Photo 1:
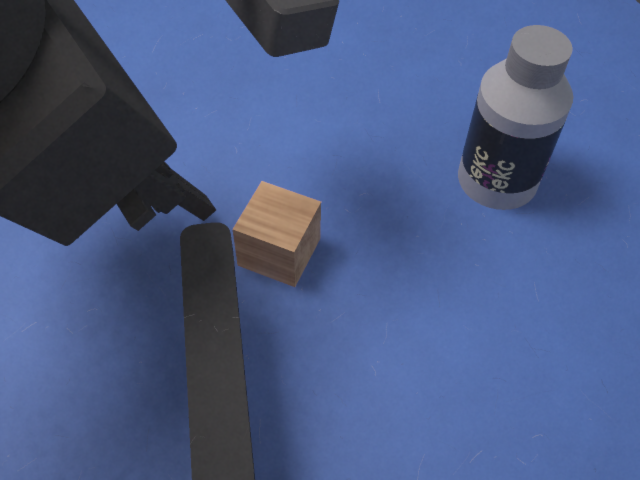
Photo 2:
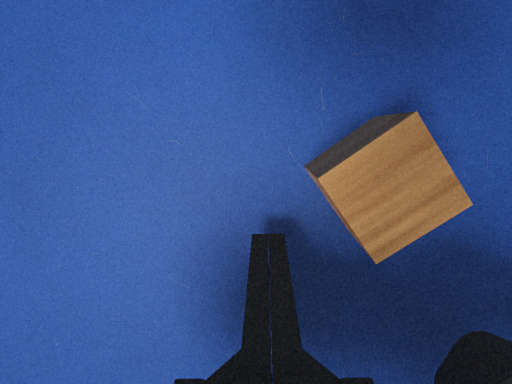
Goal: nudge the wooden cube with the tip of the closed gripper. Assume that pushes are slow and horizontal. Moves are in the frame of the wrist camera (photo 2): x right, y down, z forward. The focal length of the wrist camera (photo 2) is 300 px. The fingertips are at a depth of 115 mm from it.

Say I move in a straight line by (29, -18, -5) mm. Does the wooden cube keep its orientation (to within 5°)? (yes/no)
yes
